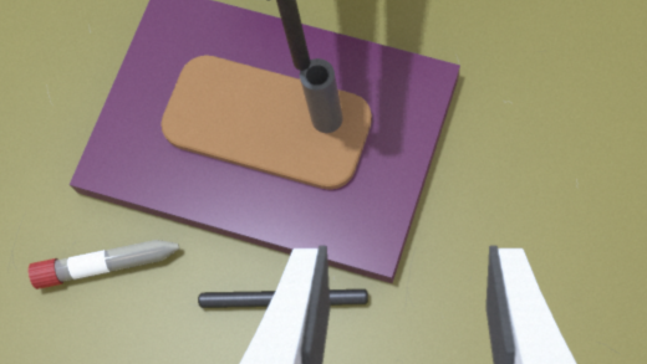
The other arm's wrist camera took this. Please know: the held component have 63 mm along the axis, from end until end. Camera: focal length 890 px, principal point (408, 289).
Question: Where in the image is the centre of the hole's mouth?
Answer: (316, 74)
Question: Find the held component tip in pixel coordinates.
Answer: (302, 64)
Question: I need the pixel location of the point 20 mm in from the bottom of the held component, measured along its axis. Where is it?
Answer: (294, 32)
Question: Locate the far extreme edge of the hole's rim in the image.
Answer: (314, 64)
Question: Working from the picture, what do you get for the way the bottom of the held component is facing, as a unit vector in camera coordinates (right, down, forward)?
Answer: [0.02, 0.27, 0.96]
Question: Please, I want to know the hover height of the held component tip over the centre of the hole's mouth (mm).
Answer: 2
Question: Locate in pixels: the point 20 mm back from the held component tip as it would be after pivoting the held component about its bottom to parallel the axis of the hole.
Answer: (294, 32)
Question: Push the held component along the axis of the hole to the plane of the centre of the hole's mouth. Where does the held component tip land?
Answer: (303, 67)
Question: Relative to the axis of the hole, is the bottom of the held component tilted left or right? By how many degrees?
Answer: 0°
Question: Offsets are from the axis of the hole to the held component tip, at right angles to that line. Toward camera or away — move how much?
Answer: 4 mm toward the camera.
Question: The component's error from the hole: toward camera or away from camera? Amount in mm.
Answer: Away from camera, 4 mm.
